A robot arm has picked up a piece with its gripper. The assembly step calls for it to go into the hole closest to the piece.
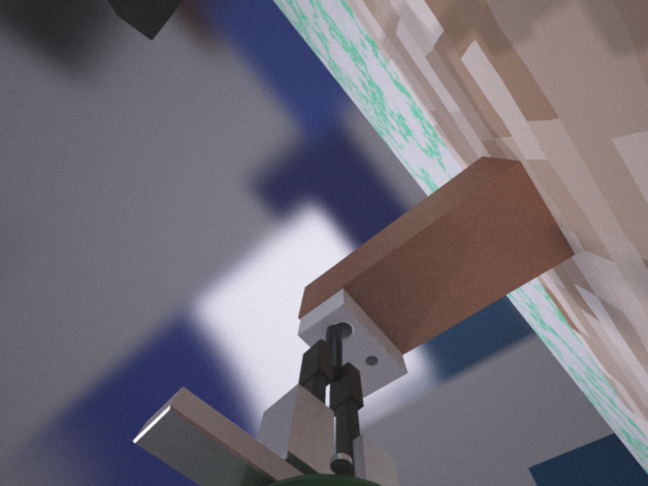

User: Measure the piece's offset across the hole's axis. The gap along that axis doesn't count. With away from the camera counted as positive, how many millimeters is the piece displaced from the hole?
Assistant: -1.9 mm
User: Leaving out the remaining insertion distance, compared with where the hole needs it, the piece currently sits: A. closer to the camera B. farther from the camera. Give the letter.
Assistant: A
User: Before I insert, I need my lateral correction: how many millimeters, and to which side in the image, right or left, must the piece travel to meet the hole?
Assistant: 4.9 mm, right
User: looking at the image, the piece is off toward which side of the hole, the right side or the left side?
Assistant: the left side
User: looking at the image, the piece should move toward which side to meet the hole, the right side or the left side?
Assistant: the right side
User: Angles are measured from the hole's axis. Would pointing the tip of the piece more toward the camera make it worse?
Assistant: No
